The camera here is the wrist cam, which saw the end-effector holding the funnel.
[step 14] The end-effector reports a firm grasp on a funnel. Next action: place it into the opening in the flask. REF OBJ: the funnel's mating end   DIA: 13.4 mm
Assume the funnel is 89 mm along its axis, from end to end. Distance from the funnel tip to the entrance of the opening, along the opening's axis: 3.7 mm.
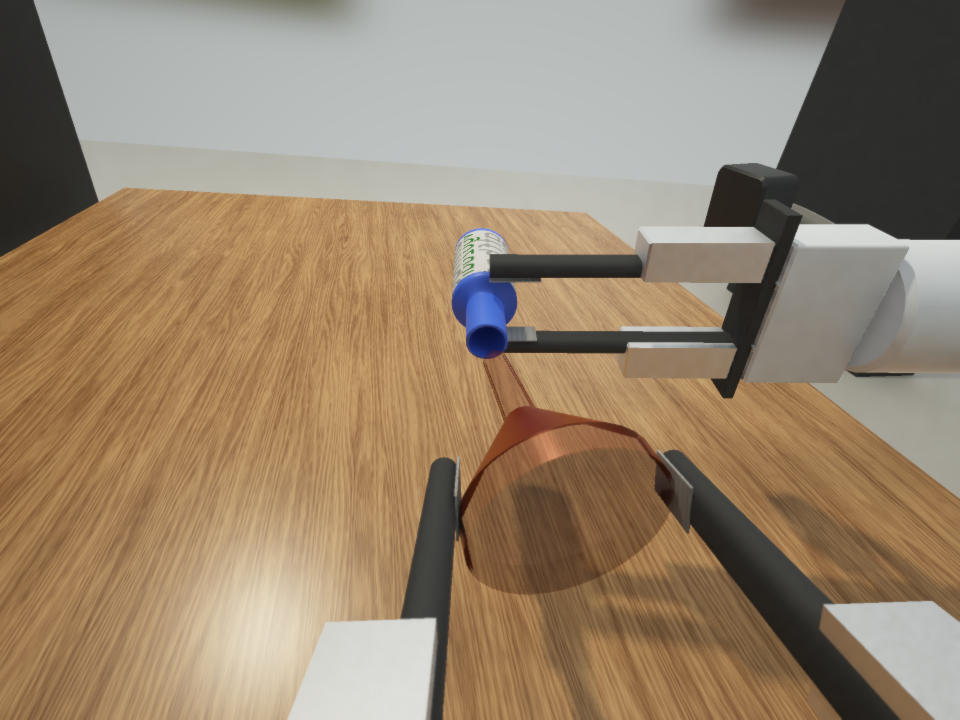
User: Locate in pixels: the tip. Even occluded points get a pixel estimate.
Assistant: (494, 360)

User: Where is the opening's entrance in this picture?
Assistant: (486, 342)

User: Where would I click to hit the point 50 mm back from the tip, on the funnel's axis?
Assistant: (530, 437)

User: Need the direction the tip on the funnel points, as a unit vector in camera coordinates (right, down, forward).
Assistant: [-0.23, -0.55, 0.80]

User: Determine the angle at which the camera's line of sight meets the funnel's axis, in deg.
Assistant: 37 degrees

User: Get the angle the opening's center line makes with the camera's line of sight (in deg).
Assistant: 33 degrees

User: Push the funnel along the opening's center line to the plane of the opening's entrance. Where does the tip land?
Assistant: (494, 355)

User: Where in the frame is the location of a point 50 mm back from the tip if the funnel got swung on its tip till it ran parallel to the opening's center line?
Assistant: (501, 440)

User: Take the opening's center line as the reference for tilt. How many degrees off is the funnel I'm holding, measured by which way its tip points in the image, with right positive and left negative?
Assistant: -12°

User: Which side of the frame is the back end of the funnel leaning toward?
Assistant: Right

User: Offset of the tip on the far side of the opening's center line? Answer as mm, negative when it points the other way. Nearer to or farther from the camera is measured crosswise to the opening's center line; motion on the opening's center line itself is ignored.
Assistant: 7.6

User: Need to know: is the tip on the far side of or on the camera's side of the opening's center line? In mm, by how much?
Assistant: far side, 7.6 mm

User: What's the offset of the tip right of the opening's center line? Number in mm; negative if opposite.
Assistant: 2.9

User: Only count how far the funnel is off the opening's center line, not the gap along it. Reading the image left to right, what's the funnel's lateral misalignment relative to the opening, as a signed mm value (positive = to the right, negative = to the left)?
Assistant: +2.9 mm
